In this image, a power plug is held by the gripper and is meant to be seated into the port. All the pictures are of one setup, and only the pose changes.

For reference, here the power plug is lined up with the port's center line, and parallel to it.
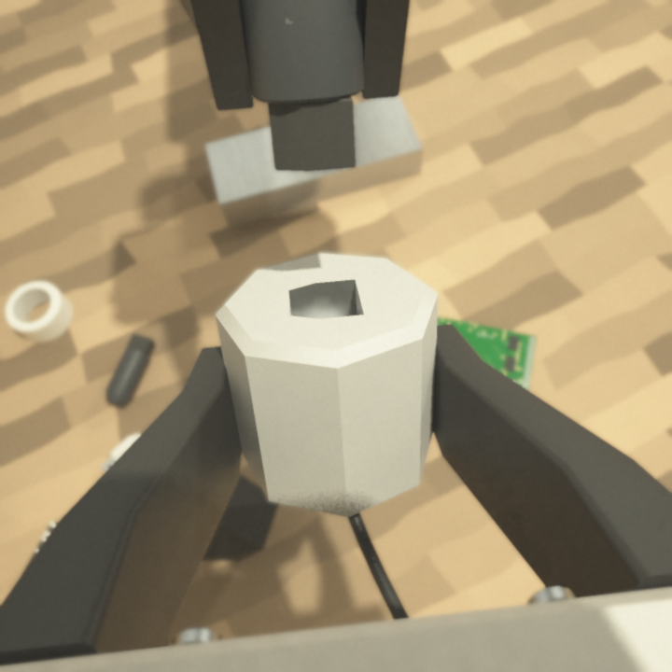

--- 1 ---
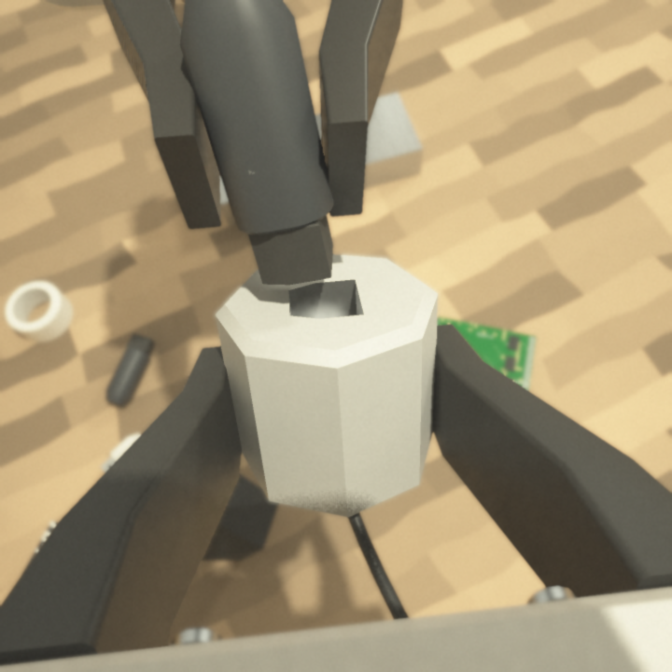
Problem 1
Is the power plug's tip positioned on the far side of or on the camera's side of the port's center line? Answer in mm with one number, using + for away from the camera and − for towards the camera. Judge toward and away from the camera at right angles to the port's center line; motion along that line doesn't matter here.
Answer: 1.4

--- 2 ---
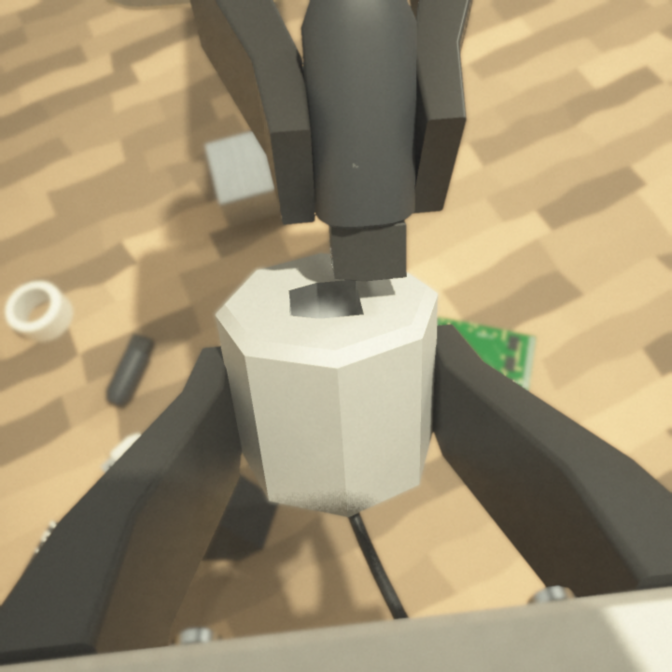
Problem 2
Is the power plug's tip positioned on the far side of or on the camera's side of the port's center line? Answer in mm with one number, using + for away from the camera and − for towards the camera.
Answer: 2.0

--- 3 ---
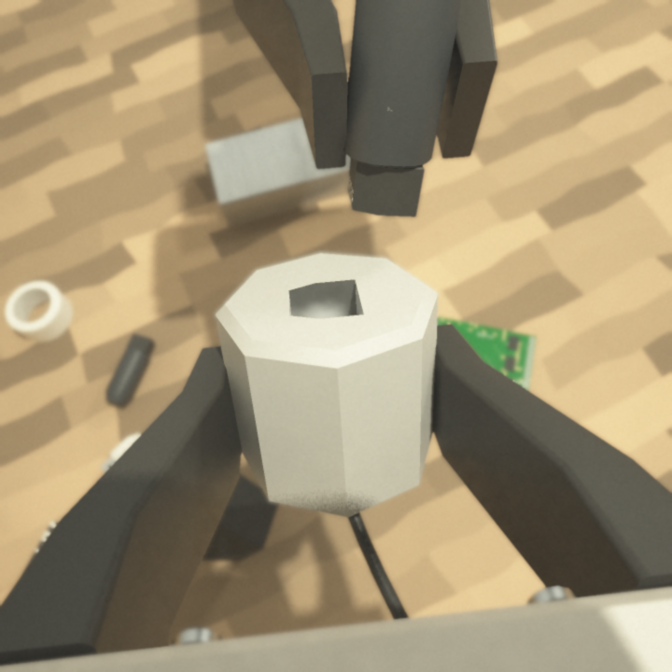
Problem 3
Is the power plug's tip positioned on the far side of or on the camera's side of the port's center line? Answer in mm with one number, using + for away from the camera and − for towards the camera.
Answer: 18.9

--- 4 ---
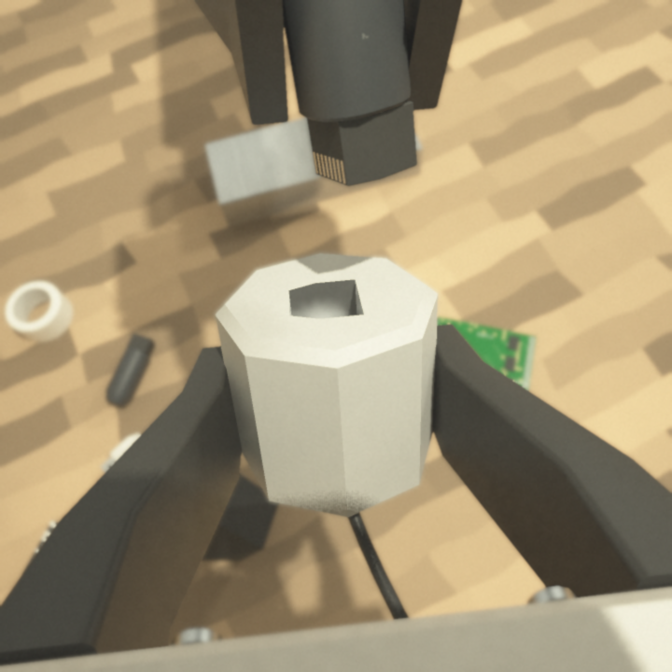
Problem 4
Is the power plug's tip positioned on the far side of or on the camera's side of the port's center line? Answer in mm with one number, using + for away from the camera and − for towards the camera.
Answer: 0.4

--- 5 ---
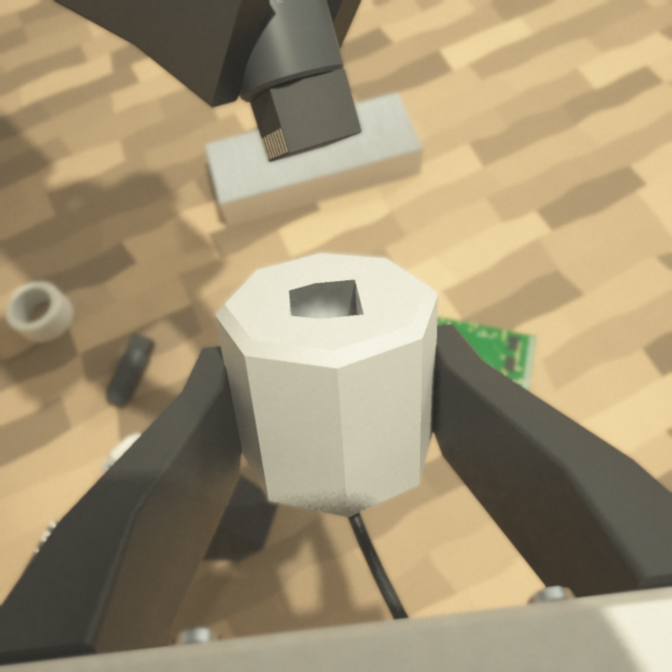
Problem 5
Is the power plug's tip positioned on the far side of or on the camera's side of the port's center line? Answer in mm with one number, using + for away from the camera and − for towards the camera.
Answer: 3.0

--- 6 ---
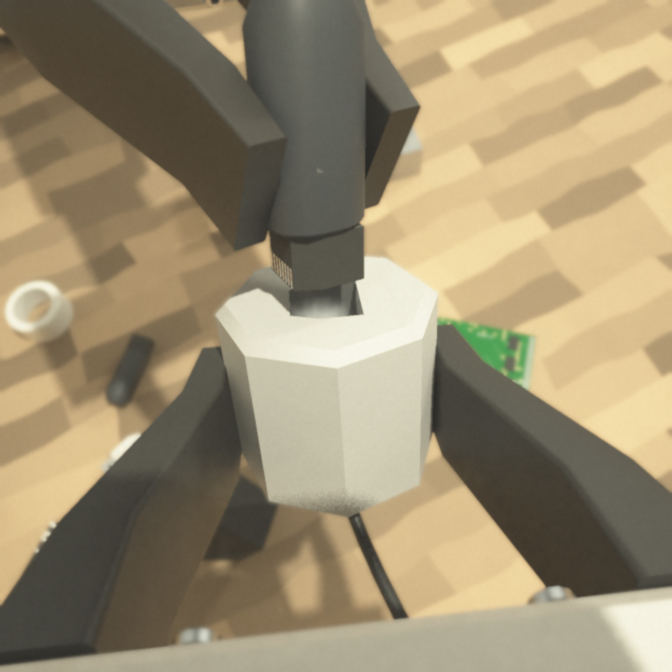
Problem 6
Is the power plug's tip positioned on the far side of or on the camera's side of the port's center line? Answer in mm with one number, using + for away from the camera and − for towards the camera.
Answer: -1.6
